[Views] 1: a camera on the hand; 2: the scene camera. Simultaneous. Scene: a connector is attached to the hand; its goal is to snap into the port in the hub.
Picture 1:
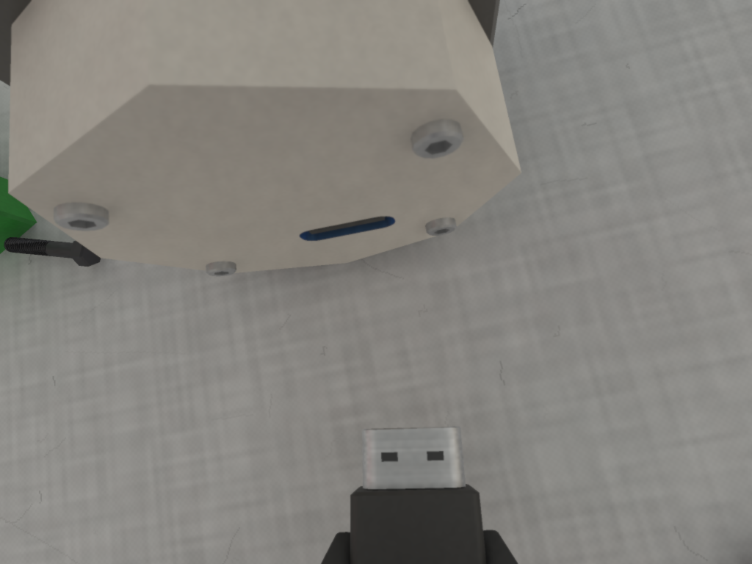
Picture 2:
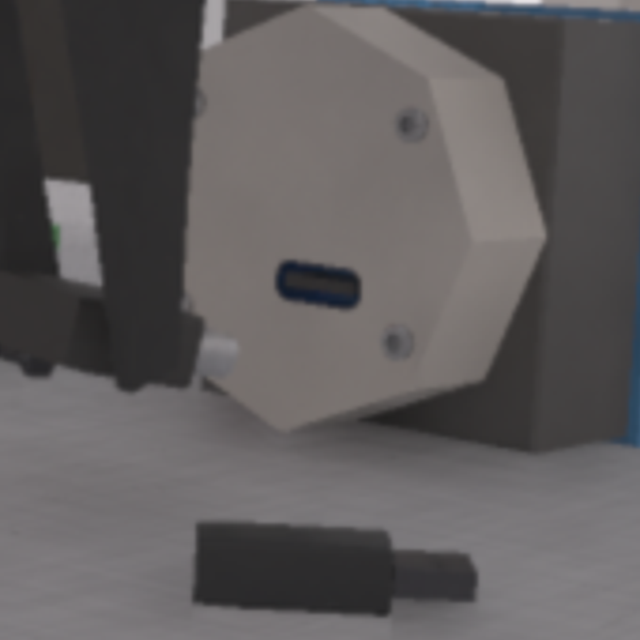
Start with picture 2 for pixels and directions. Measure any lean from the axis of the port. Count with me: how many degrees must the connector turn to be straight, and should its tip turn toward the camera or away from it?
3 degrees, away from the camera.

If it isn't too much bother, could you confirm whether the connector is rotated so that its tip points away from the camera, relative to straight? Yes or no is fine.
No

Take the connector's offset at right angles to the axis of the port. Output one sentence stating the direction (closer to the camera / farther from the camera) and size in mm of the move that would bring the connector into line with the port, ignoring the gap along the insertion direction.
Move it 4.1 mm farther from the camera.

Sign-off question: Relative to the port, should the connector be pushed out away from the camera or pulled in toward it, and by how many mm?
Out away from the camera, 4.1 mm

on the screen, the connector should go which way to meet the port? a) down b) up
b

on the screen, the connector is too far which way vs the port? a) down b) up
a

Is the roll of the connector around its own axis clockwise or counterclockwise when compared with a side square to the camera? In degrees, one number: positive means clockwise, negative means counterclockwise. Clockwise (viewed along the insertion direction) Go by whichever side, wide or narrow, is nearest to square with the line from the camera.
6

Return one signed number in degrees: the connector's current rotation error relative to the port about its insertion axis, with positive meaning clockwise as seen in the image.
6

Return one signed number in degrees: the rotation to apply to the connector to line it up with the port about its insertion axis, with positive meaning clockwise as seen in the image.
-6

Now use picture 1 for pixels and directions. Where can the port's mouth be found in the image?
(347, 229)

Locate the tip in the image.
(410, 428)

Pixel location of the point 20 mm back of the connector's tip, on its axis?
(416, 539)

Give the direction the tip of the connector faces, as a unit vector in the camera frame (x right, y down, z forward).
[-0.02, -0.93, 0.36]

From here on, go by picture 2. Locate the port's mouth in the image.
(317, 284)

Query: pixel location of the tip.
(197, 346)

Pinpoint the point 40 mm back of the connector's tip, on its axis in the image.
(29, 317)

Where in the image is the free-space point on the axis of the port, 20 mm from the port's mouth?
(252, 291)

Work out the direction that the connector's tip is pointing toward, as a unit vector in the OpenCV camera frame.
[0.66, 0.21, 0.72]

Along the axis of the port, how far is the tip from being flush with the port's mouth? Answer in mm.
42.4 mm

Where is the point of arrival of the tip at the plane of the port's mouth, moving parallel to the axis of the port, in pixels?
(340, 329)

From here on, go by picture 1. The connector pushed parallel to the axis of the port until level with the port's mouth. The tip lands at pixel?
(380, 233)

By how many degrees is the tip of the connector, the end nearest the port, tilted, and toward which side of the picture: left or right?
7° to the right
